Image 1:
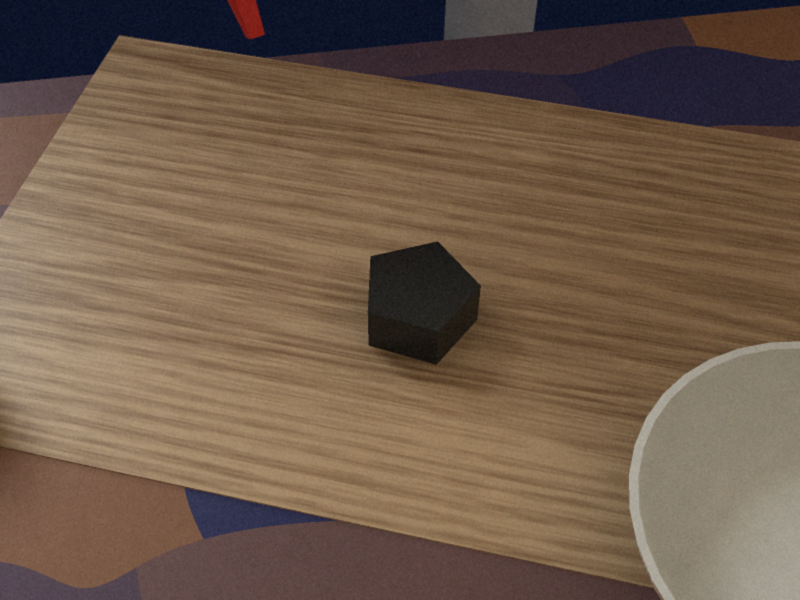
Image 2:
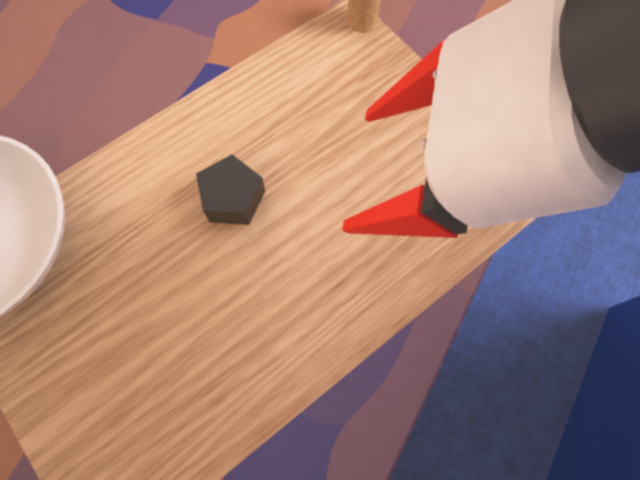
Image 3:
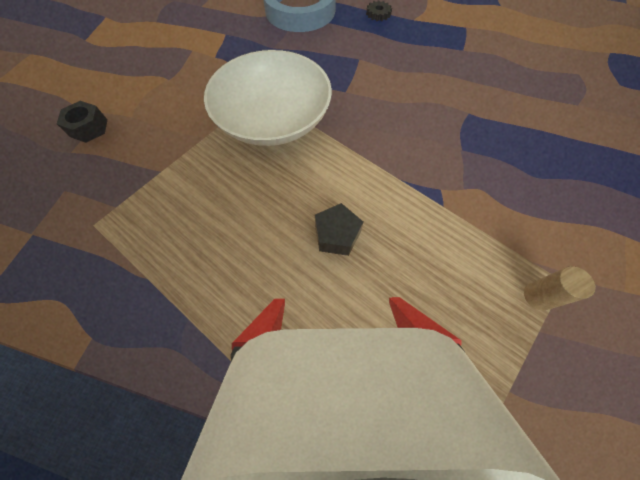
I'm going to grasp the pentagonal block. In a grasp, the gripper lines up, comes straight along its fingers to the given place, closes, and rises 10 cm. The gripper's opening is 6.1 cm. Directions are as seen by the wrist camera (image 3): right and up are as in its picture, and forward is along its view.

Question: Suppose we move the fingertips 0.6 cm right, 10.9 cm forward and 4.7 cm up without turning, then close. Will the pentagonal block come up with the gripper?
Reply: Yes
